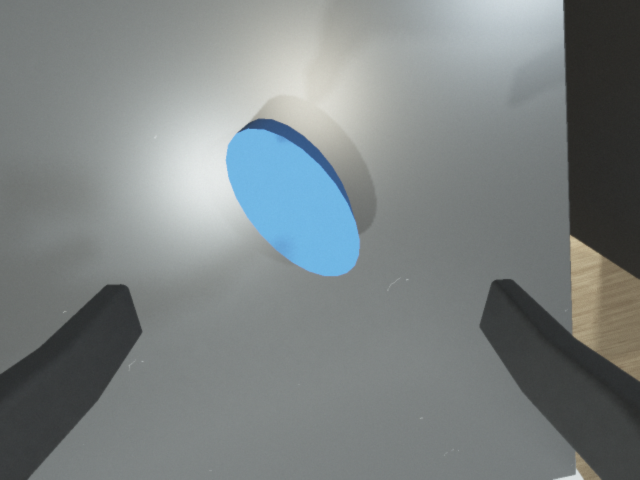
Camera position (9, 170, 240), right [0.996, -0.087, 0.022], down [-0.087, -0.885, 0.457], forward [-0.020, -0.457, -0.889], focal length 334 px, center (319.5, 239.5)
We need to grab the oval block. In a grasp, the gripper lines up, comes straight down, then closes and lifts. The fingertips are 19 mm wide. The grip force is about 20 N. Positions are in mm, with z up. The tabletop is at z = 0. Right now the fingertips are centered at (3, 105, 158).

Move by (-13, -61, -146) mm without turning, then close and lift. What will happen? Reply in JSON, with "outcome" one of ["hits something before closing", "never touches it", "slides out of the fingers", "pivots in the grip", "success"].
{"outcome": "slides out of the fingers"}

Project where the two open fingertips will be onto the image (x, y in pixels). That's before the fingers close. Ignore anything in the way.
(234, 253) and (371, 251)

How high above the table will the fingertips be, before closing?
12 mm

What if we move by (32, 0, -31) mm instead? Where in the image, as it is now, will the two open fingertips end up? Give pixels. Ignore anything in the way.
(256, 251) and (531, 248)

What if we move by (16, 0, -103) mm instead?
(247, 193) and (431, 191)

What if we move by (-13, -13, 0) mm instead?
(108, 345) and (438, 339)

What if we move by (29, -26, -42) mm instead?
(262, 289) and (498, 286)
